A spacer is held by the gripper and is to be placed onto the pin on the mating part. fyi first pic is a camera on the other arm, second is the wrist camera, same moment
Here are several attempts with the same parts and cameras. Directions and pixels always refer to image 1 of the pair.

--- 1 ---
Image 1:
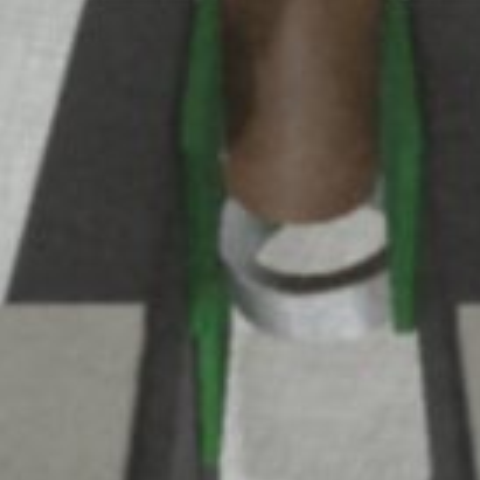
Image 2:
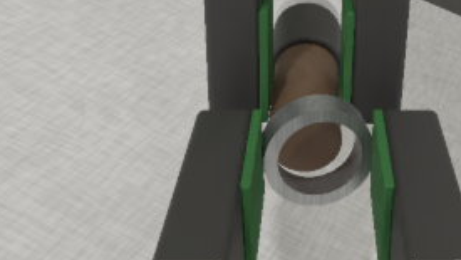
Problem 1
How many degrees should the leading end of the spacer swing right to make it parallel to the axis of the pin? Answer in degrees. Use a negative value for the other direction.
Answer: +11.0

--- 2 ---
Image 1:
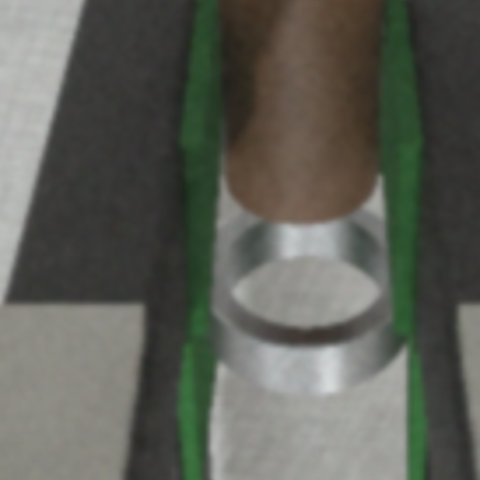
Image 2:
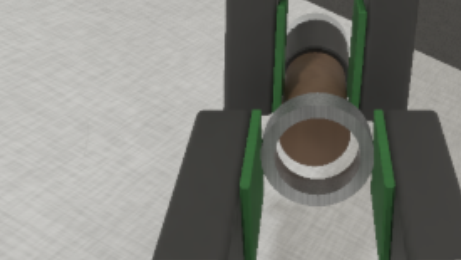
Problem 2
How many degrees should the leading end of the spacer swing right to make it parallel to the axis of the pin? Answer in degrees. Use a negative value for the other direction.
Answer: +0.1

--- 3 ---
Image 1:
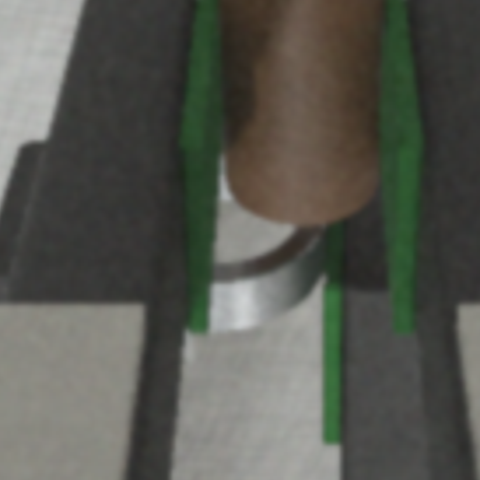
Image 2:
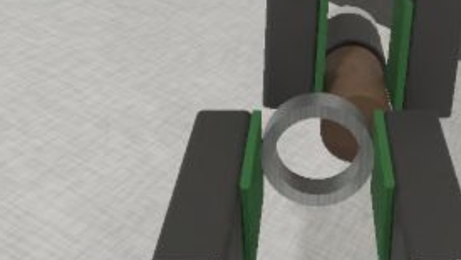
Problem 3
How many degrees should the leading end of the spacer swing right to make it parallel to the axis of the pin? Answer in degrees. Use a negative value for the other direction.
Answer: 0.0
